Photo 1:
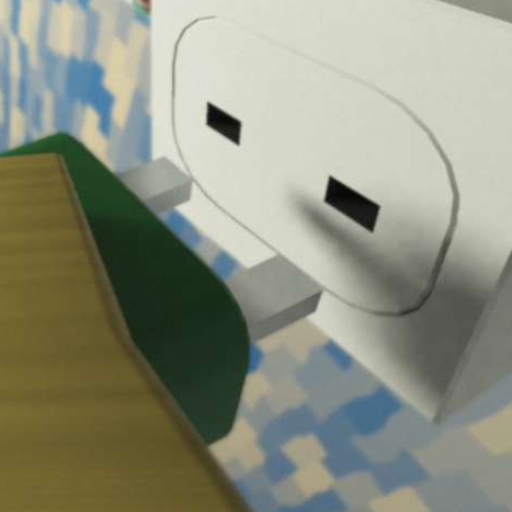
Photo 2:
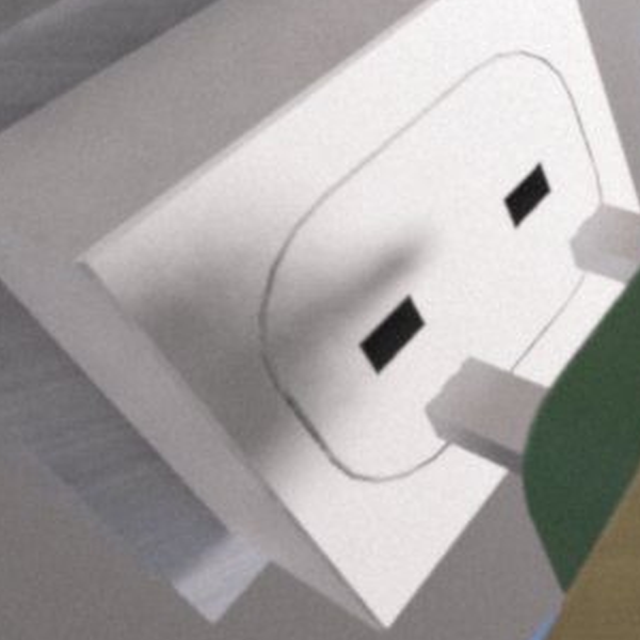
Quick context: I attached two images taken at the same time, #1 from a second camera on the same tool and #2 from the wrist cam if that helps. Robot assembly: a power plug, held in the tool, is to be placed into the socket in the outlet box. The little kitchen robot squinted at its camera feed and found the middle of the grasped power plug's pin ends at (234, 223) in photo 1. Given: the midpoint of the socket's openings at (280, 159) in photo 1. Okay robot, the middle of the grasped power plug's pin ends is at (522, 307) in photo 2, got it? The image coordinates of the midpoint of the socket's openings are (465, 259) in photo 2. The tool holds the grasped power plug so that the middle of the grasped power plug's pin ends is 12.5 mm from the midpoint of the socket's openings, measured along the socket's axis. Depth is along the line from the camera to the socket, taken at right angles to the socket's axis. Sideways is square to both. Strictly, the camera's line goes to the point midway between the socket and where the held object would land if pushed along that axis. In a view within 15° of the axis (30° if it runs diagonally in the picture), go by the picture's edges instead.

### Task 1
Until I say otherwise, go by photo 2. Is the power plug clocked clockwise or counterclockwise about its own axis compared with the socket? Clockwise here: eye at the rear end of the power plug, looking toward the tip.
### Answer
Clockwise

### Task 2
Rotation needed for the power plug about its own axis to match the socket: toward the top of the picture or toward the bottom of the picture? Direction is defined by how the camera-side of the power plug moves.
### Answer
Down

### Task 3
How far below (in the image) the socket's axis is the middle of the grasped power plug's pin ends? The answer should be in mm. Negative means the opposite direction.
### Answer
3

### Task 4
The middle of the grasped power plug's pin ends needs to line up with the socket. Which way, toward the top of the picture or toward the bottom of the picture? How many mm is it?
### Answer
3 mm up

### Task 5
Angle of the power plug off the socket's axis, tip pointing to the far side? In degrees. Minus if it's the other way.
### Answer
-4

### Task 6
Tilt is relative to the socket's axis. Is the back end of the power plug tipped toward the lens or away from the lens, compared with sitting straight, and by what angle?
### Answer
Away from the lens, 4°

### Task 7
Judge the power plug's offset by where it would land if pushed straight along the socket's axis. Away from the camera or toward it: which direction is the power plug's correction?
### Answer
Away from the camera.
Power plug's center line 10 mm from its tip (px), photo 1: (172, 250)
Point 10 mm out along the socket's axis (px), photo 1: (225, 188)
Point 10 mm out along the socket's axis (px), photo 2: (535, 283)
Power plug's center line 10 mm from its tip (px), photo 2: (607, 338)
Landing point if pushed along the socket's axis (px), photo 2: (432, 275)
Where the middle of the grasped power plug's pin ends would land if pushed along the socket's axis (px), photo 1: (304, 185)
